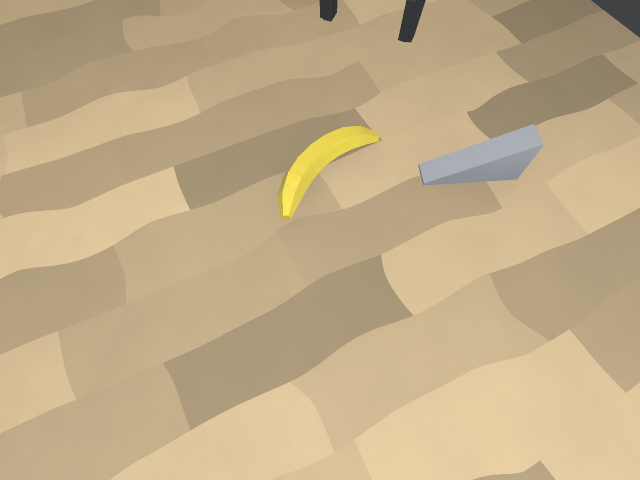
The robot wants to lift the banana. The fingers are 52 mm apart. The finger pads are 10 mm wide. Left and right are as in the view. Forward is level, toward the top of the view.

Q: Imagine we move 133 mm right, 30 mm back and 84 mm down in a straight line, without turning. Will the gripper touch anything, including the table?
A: Yes.
